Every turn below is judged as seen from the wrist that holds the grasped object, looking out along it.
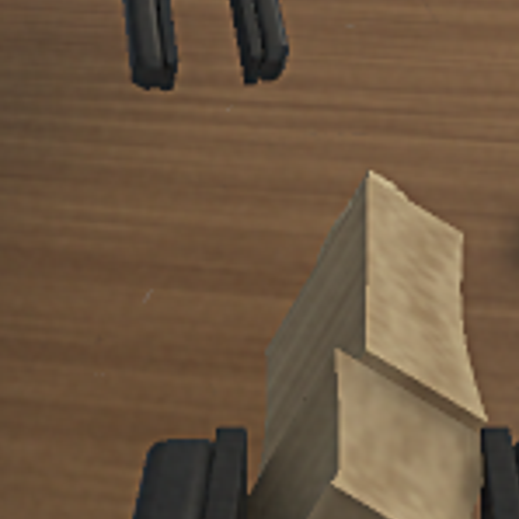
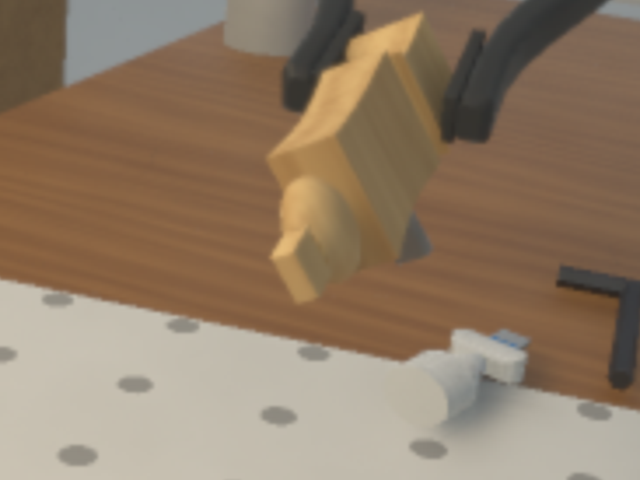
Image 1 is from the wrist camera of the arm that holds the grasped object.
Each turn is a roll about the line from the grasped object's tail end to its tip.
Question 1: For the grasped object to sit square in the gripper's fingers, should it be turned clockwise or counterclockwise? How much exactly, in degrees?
counterclockwise, 31°
